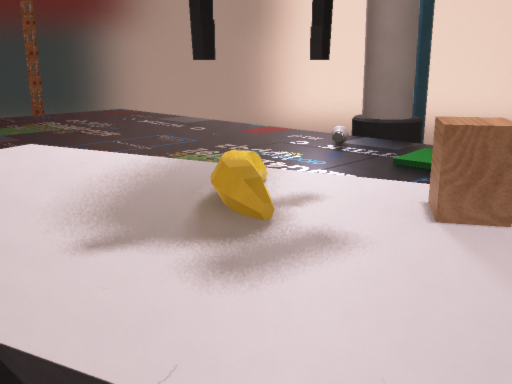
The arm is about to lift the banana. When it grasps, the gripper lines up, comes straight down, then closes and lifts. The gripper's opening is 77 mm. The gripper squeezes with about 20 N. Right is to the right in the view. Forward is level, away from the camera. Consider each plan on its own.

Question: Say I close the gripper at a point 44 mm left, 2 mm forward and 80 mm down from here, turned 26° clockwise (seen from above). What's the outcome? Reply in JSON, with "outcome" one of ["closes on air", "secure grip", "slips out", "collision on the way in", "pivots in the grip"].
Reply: {"outcome": "collision on the way in"}

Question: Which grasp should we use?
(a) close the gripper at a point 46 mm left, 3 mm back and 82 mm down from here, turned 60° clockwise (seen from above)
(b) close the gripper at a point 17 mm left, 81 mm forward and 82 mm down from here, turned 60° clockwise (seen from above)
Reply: (b)

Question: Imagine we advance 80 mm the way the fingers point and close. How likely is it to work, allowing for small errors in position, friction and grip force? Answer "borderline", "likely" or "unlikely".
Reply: unlikely

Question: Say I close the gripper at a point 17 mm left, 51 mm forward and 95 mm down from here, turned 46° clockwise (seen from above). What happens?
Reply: A finger hits the table on the way in.

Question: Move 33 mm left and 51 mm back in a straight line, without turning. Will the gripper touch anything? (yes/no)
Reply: no

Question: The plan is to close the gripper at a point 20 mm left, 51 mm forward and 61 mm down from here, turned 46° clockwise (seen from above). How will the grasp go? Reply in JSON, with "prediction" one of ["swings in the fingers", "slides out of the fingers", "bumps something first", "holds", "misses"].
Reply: {"prediction": "misses"}

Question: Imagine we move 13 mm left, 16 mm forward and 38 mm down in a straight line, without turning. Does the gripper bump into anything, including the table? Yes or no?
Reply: No

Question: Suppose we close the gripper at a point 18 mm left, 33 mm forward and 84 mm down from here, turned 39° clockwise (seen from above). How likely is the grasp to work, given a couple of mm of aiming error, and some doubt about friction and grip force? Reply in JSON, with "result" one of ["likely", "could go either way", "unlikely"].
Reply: {"result": "likely"}
